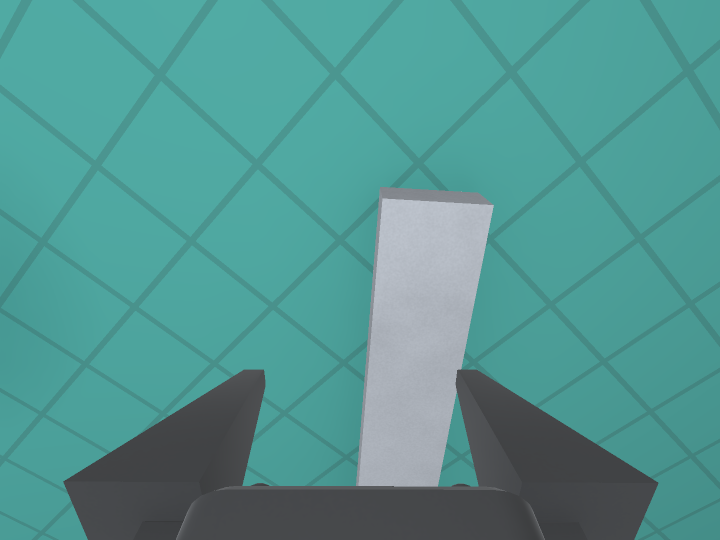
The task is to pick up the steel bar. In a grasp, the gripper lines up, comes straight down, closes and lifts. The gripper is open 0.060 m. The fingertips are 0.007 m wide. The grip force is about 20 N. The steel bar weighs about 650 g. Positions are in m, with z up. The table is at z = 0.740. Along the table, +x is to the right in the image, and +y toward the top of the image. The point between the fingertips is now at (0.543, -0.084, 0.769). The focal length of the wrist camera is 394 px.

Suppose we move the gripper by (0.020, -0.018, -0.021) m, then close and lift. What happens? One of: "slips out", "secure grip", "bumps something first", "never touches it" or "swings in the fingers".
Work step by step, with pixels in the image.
Open fingertips: (334, 379) and (492, 380)
Their height above the table: 0.009 m
Way in: clear.
The fingers overlap it by 0.008 m from their tips.
Width at the pads: 0.032 m
Once gripped, the pads press on it head-on.
Weight: about 650 g
Center of mass: (406, 393), 0.007 m horizontally from the middle of where it's gripped
The pads can hold that.
Answer: secure grip
